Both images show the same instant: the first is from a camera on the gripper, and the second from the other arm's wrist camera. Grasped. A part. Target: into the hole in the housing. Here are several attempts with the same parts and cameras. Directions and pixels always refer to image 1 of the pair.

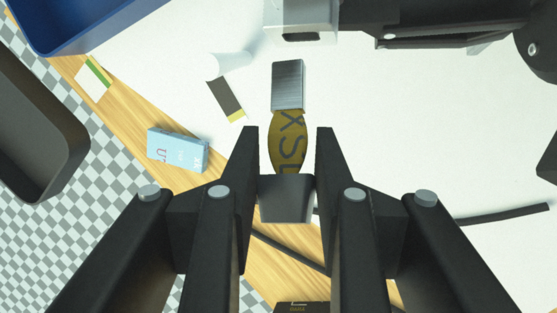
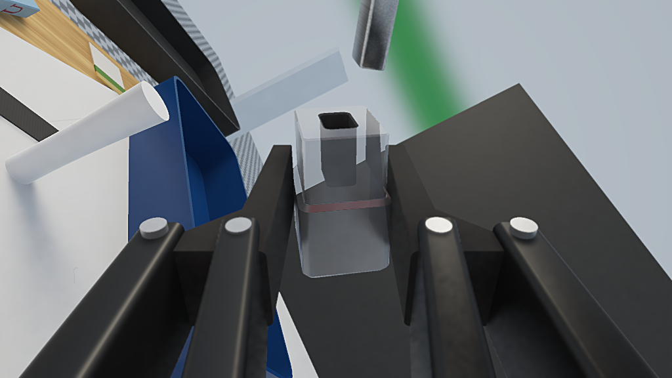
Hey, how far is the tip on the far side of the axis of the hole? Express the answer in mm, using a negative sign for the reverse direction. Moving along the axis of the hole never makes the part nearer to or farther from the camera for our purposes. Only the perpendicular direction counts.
-7
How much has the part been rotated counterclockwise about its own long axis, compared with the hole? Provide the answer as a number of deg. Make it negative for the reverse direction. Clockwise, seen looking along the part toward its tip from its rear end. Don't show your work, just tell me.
0
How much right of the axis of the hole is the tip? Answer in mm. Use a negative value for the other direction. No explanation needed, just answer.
-4
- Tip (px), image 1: (288, 64)

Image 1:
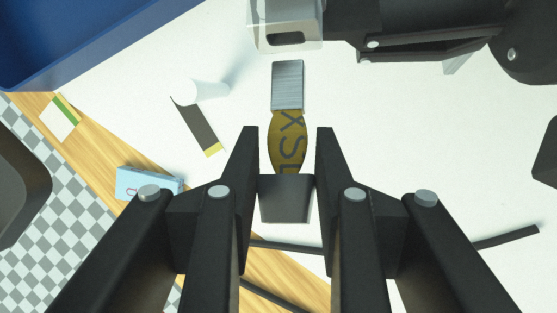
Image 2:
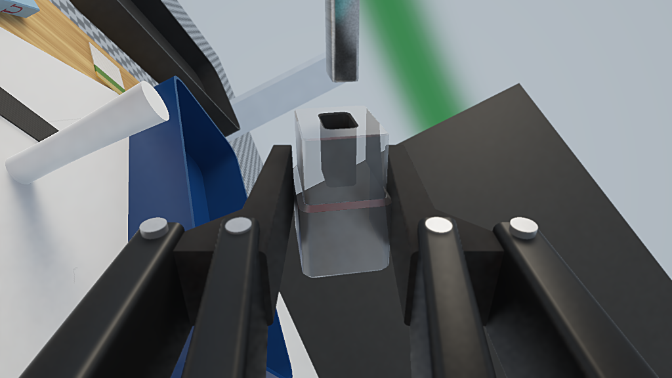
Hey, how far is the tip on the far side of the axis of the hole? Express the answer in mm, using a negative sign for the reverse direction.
-1
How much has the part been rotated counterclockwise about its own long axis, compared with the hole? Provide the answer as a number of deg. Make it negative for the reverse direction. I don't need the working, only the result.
-1
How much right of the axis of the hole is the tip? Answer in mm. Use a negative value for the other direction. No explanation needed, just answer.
1
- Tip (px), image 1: (288, 64)

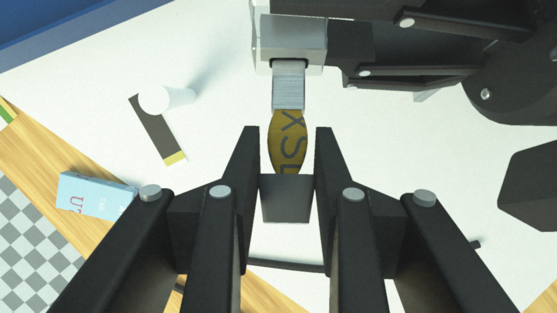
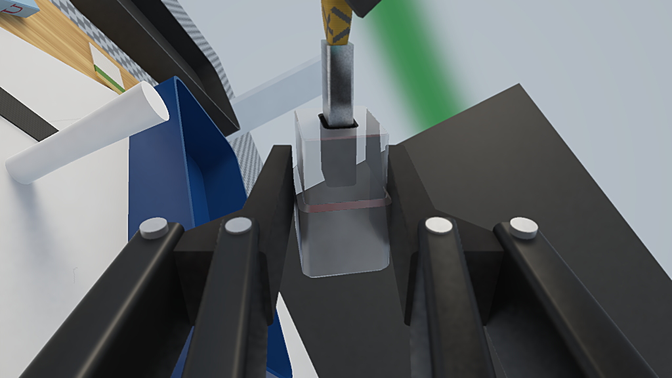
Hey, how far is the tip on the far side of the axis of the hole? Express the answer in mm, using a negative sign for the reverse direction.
0
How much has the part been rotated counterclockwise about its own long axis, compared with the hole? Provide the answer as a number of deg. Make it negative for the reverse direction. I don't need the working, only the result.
0
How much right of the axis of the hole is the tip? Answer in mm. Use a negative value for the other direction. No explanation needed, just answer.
0
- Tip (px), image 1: (288, 64)
